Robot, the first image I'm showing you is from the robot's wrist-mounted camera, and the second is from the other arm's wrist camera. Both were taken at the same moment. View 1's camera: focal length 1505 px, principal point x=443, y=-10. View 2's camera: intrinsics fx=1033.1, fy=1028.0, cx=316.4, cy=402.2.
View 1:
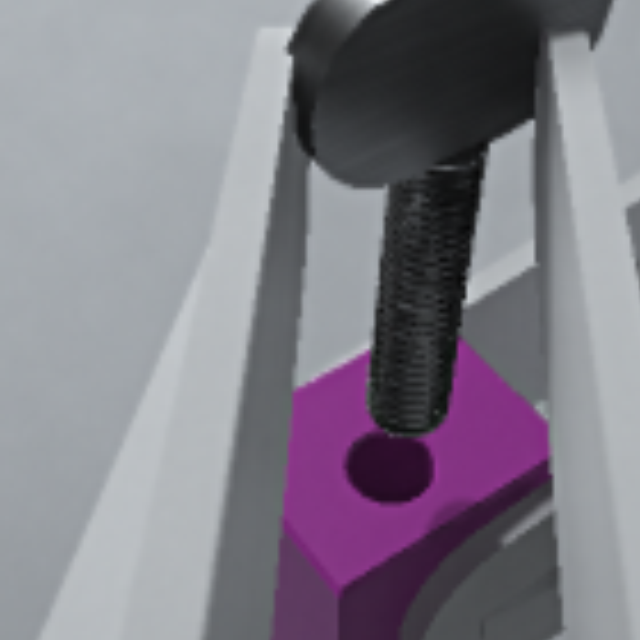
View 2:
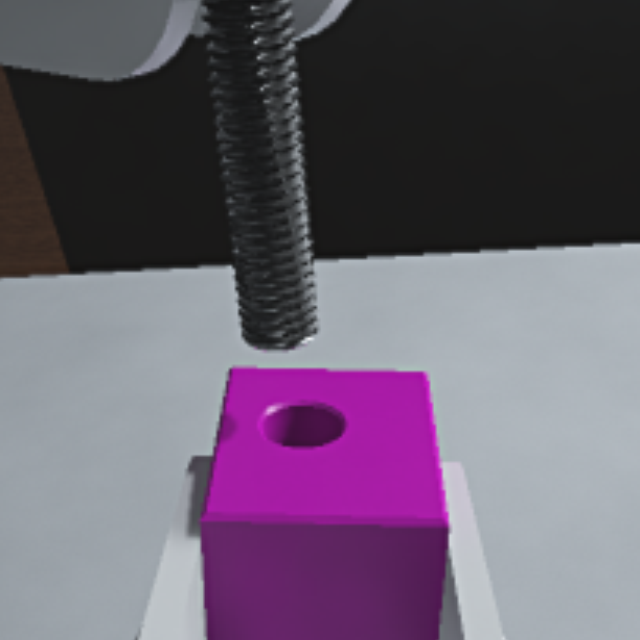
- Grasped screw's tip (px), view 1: x=406, y=405
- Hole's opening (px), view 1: x=391, y=465
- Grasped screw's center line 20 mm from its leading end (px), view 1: x=426, y=255
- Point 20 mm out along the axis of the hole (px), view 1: x=395, y=318
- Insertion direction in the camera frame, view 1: [-0.03, 0.84, 0.54]
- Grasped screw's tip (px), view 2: x=280, y=334
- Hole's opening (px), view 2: x=302, y=423
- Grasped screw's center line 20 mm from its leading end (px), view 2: x=260, y=140
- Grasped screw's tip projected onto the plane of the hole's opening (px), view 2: x=281, y=422
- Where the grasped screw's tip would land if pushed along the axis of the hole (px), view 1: x=404, y=480

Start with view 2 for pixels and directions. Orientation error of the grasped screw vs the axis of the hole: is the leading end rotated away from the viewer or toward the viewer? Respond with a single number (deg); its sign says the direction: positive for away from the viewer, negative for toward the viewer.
+1

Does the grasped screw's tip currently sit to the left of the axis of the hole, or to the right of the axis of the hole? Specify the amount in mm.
2.3 mm left

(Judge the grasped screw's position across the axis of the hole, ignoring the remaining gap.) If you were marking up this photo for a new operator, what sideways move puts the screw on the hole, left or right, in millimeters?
Right, 2.3 mm

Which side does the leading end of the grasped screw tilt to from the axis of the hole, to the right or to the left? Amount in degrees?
5° right

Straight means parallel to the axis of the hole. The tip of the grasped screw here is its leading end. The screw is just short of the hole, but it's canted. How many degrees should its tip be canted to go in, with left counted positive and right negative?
+5°

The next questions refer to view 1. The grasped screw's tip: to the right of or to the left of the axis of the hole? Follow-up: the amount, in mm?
1.3 mm right

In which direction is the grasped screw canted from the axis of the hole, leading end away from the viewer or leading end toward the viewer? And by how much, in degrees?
3° away

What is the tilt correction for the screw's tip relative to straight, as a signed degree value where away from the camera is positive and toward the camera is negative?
-3°
